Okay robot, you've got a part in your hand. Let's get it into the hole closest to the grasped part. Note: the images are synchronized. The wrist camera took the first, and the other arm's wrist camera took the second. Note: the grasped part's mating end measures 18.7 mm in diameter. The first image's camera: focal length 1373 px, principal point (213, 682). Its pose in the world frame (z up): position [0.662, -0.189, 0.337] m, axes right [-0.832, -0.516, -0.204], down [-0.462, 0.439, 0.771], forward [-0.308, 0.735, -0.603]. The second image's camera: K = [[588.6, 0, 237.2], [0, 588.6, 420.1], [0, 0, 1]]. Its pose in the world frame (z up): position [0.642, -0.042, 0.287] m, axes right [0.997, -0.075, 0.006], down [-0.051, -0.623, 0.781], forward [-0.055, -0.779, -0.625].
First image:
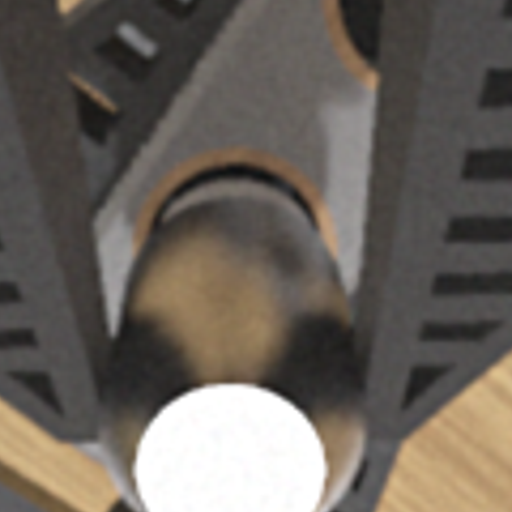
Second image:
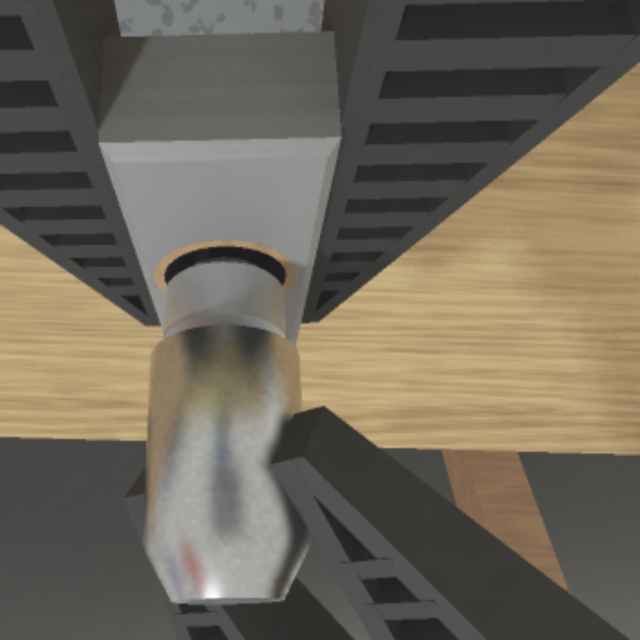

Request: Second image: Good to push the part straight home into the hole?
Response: No. Tilt the part's back end 6 degrees away from the camera, pivoting on its tip. Then slide it straight in.
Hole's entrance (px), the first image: (234, 255)
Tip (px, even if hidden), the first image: (234, 260)
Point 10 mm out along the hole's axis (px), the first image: (239, 282)
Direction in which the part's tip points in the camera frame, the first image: [0.02, -0.60, 0.80]
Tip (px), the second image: (224, 282)
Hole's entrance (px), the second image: (225, 278)
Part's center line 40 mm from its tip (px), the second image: (226, 534)
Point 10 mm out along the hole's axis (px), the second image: (226, 336)
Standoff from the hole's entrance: 0.7 mm
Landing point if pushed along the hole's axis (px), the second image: (224, 277)
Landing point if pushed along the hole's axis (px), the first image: (234, 258)
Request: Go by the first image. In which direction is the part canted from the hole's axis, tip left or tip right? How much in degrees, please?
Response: Right, 4 degrees
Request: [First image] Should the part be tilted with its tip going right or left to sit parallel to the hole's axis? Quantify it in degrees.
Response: Left, 4 degrees
